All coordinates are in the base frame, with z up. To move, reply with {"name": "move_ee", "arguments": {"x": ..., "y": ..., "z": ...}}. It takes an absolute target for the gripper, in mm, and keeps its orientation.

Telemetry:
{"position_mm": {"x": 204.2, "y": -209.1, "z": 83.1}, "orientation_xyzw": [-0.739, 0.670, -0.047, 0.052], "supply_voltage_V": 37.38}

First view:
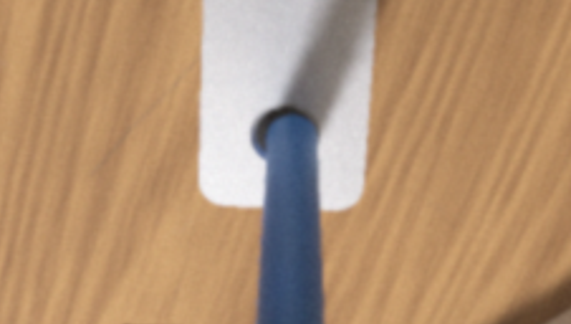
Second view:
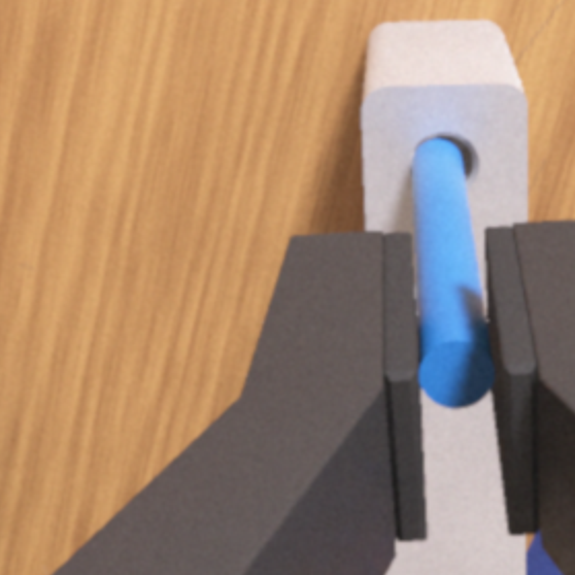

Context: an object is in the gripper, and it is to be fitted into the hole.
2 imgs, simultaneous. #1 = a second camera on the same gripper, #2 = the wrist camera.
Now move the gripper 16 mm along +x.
{"name": "move_ee", "arguments": {"x": 220.2, "y": -209.1, "z": 83.1}}

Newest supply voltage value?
37.38 V
